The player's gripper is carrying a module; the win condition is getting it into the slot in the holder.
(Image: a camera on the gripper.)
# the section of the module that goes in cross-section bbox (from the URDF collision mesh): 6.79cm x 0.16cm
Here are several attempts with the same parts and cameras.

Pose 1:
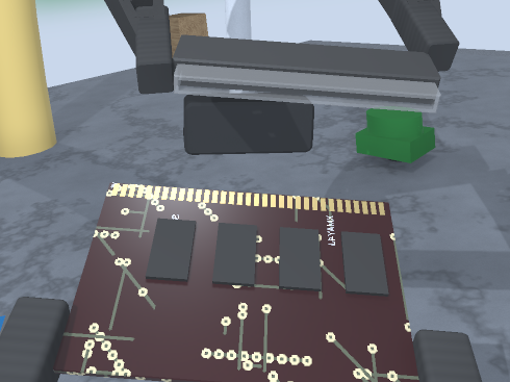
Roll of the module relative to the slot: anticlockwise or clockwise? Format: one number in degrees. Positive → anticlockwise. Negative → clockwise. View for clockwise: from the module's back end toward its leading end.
0

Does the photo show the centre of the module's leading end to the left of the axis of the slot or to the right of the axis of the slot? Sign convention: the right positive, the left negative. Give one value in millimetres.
-14.4

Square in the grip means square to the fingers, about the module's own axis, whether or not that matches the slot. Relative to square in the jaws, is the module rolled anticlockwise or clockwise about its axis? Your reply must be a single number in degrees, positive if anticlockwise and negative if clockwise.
0
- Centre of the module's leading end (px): (248, 193)
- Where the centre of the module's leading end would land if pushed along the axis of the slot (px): (253, 135)

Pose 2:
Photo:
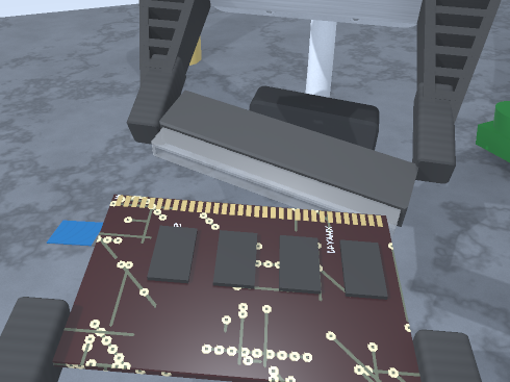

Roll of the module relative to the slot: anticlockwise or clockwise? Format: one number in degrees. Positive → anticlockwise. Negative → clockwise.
0

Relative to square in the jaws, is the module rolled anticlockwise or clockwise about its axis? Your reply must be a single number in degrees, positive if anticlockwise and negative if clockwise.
0
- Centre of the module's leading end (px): (249, 206)
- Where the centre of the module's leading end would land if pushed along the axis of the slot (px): (269, 170)

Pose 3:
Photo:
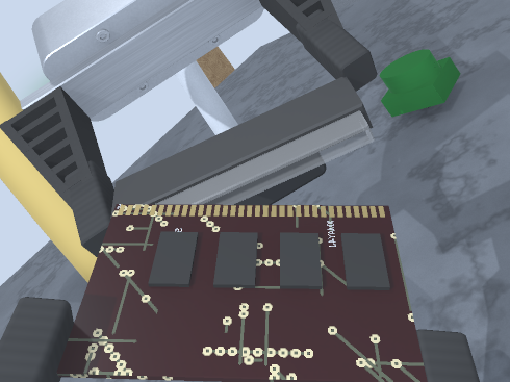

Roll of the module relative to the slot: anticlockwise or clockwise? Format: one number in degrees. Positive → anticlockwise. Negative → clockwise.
-22

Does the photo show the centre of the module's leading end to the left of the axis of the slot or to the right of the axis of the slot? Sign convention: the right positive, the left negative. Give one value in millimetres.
0.6

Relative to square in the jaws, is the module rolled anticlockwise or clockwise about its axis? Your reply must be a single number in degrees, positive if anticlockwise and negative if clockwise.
6
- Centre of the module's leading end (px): (250, 206)
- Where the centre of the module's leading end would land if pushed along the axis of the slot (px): (246, 189)

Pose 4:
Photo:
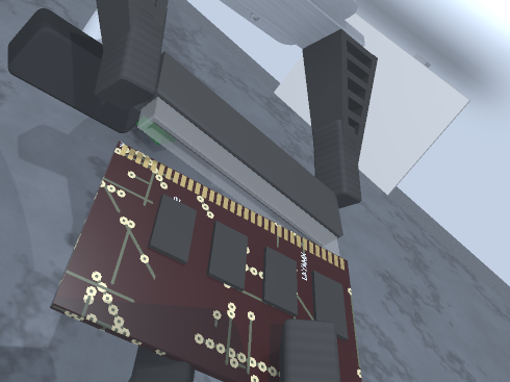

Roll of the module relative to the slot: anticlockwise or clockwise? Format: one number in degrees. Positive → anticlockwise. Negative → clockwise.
15

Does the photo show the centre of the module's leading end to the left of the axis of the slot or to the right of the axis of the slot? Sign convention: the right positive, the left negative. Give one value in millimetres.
-2.7

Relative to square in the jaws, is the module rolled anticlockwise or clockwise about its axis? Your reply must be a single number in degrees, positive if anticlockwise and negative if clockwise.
-31
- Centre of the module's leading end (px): (238, 205)
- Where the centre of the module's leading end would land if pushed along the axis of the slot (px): (238, 190)

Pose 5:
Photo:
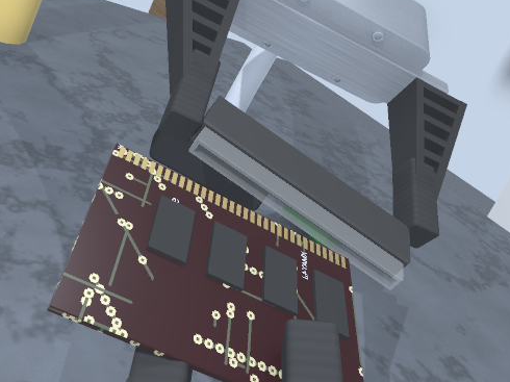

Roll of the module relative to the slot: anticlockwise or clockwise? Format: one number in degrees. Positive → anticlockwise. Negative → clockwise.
-1

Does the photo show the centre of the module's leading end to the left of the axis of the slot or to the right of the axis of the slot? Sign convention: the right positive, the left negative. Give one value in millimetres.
-15.4

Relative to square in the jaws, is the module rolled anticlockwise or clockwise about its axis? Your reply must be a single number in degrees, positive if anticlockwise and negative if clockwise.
-29
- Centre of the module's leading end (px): (237, 205)
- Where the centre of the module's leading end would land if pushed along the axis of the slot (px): (255, 163)

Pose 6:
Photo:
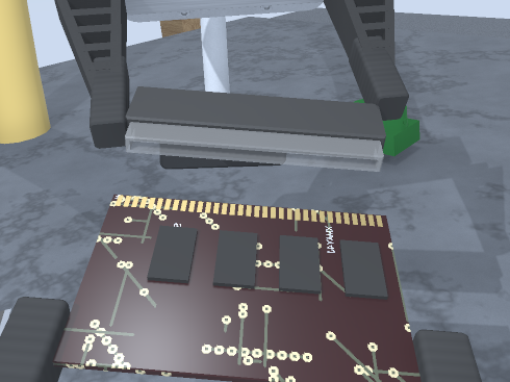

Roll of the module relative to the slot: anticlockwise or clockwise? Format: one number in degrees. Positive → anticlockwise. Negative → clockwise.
0

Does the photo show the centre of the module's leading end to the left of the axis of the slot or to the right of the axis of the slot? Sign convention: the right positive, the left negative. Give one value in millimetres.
0.0

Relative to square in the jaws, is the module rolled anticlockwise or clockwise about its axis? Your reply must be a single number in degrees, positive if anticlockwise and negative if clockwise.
0
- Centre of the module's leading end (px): (249, 206)
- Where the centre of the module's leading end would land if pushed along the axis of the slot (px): (253, 154)

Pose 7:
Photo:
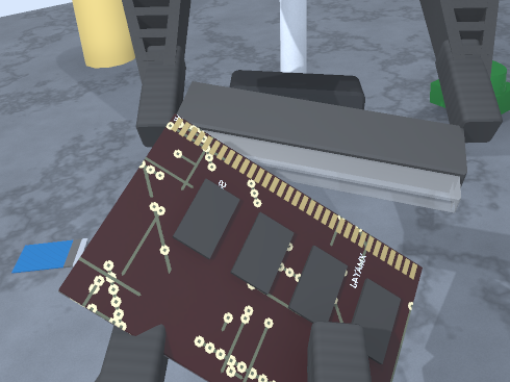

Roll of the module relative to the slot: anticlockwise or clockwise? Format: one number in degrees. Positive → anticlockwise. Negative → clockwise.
-24

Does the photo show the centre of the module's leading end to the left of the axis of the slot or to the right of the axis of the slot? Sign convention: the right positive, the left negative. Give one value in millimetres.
-1.7

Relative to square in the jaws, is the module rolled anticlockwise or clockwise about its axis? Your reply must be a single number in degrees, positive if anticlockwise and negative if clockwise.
-19
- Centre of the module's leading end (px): (298, 191)
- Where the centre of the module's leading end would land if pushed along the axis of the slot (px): (304, 162)

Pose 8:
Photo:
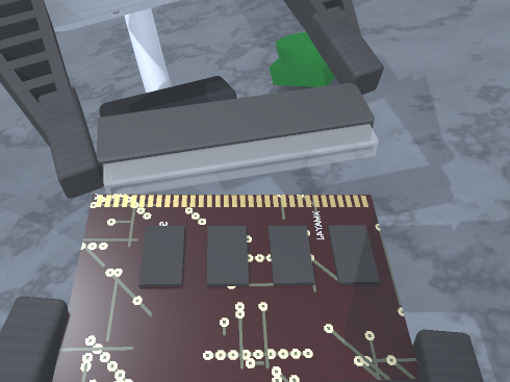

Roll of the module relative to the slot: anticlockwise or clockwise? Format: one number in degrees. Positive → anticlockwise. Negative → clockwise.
-4

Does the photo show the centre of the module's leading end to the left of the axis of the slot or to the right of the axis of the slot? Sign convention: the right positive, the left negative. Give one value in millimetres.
-4.6

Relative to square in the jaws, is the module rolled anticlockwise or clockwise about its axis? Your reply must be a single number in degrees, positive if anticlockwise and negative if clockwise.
-1
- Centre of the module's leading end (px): (234, 196)
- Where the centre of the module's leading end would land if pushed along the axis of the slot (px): (228, 169)
